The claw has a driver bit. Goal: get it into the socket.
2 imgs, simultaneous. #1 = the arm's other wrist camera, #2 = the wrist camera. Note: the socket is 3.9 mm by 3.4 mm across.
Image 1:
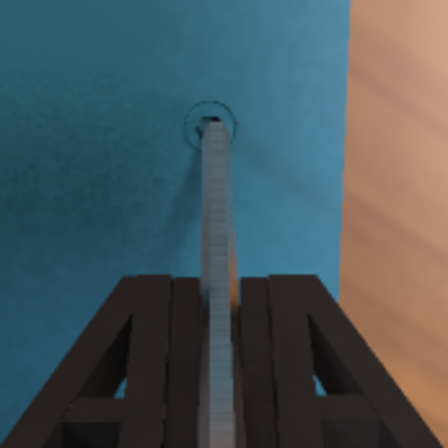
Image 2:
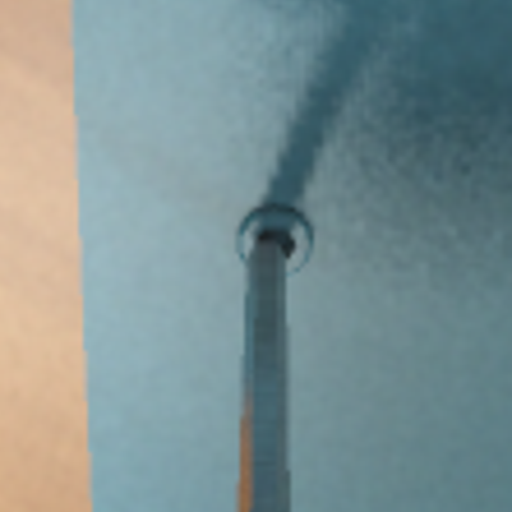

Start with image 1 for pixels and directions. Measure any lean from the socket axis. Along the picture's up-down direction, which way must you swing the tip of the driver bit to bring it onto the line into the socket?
Downward

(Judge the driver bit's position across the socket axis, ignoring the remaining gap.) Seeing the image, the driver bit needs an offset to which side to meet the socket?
The left

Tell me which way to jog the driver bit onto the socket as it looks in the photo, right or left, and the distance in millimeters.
Left, 0.7 millimeters

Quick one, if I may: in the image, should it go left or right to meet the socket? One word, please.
left
